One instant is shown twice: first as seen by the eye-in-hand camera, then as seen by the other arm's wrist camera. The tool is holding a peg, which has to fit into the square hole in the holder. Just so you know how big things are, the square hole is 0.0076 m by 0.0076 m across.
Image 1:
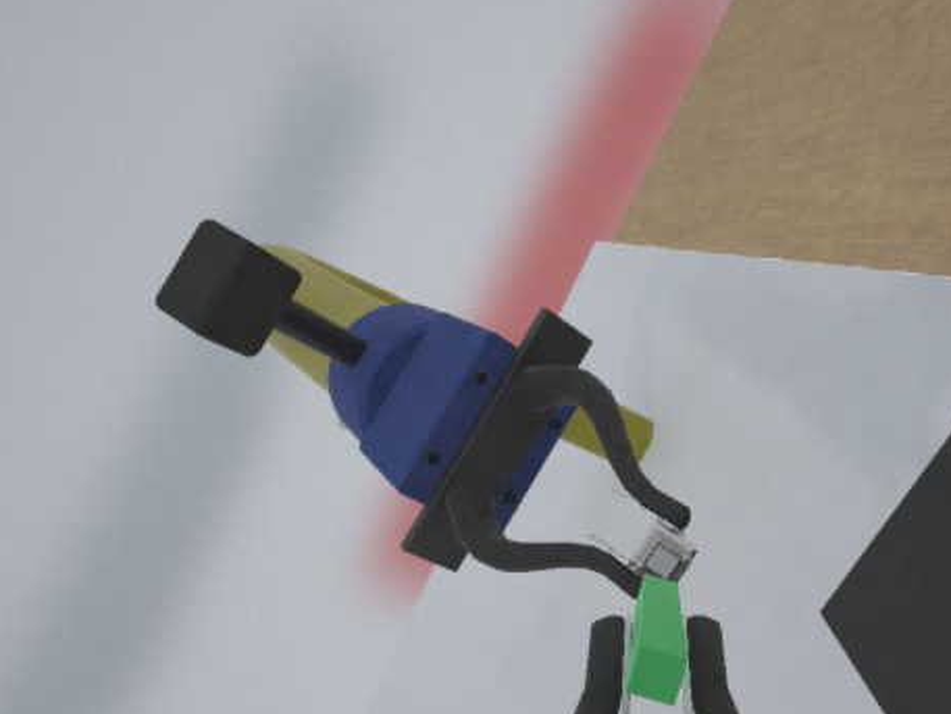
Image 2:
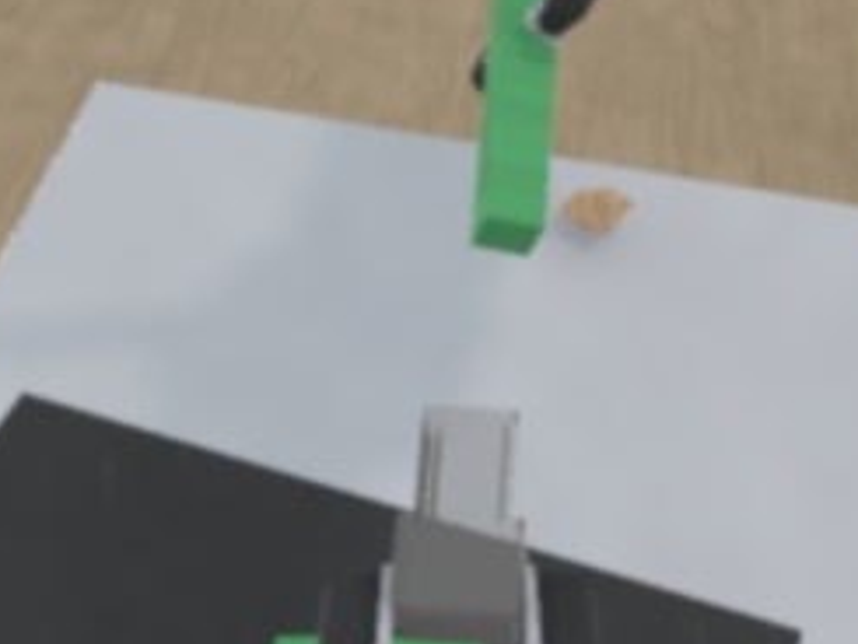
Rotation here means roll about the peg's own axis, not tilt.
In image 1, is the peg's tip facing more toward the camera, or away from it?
away

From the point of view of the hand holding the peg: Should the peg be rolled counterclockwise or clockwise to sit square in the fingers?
counterclockwise
